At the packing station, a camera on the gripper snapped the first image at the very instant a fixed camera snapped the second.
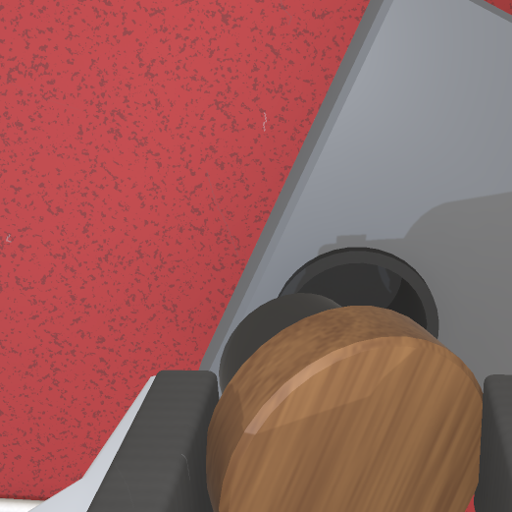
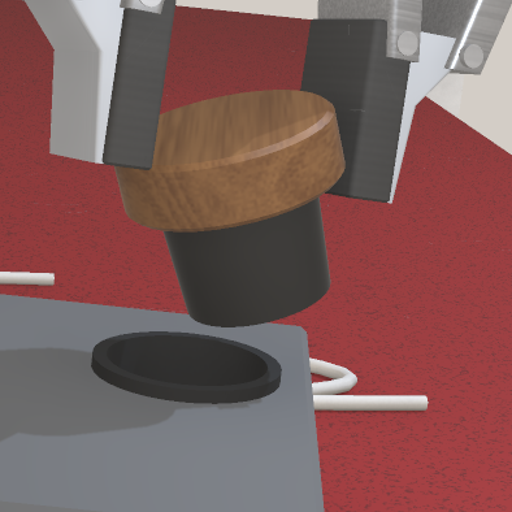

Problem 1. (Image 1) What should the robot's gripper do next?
Swing the grasped stopper's tail end 19.5° to the left, pivoting on its leading end. Move the grasped stopper 13 mm to the right and 1 mm away from the viewer. Then guide it straight in.
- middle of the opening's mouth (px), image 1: x=355, y=331
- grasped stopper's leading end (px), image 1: x=292, y=362
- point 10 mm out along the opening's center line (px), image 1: x=360, y=354
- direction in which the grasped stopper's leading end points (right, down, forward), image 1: [-0.41, -0.21, 0.89]
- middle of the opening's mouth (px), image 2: x=187, y=359
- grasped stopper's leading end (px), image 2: x=258, y=294
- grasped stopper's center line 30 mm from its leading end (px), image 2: x=226, y=148
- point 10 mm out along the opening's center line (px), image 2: x=192, y=309
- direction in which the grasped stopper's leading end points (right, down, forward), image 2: [0.19, 0.92, 0.34]
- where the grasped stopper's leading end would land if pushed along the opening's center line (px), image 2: x=251, y=358
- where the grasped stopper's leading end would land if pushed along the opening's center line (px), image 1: x=293, y=331
